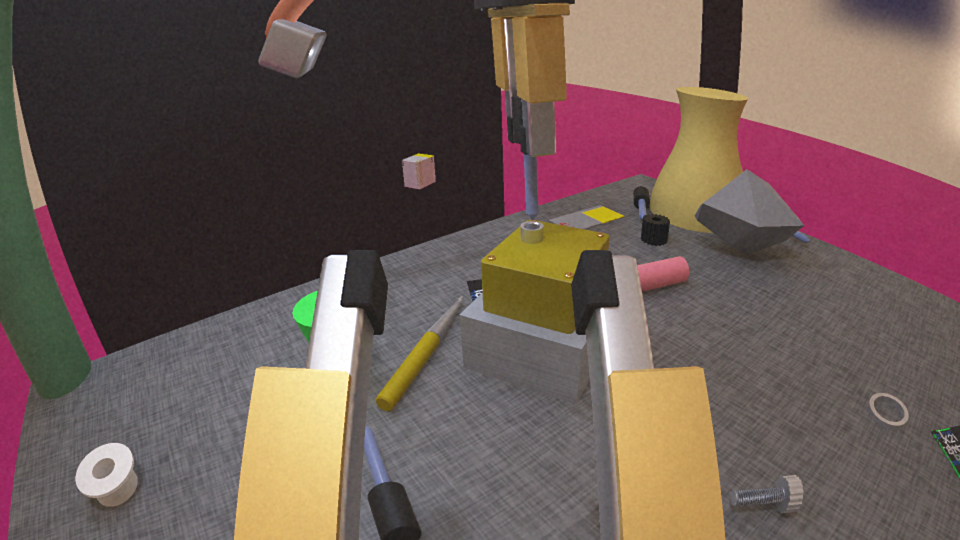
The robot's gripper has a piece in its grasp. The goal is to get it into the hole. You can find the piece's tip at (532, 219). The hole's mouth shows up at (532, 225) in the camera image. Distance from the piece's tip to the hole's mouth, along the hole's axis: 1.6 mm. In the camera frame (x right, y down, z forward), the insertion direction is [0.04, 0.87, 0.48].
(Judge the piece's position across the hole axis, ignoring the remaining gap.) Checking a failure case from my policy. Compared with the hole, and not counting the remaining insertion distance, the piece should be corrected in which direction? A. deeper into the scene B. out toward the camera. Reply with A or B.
B

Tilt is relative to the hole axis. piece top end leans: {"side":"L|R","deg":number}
{"side":"L","deg":2}

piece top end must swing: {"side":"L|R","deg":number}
{"side":"R","deg":2}
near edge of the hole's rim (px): (532, 229)
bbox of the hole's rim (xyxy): [524, 222, 540, 229]
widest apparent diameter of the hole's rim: 16 px
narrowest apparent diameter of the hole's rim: 6 px
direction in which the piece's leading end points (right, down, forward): [0.07, 0.92, 0.39]

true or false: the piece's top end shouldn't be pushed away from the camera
true
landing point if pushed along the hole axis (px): (532, 222)
